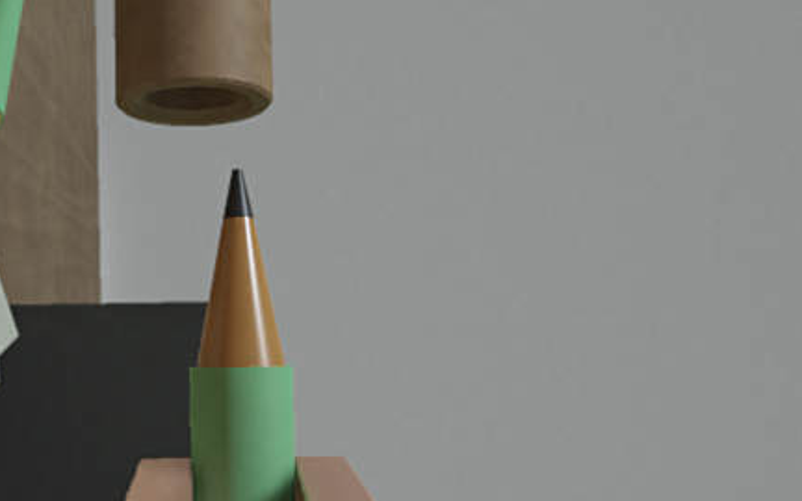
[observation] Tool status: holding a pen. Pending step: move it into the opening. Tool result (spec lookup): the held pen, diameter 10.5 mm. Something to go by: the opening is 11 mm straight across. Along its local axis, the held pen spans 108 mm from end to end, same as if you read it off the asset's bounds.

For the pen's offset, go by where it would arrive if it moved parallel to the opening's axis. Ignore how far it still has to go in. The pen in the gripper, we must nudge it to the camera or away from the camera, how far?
Away from the camera, 8.8 mm.
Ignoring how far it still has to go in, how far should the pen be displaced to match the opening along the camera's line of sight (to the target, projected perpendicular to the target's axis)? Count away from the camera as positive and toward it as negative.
+8.8 mm
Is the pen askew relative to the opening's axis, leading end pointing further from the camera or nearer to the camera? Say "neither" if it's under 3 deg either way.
Nearer
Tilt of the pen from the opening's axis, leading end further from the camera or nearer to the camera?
Nearer
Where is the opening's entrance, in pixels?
[194, 105]
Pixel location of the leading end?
[237, 169]
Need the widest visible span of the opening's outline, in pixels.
100 px
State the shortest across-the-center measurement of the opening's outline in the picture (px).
30 px
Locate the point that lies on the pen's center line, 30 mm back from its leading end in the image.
[243, 465]
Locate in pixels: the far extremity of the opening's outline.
[195, 119]
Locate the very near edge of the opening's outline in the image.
[193, 89]
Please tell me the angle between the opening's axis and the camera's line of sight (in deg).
73 deg
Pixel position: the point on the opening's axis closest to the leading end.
[195, 190]
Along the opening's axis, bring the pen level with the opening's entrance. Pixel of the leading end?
[235, 79]
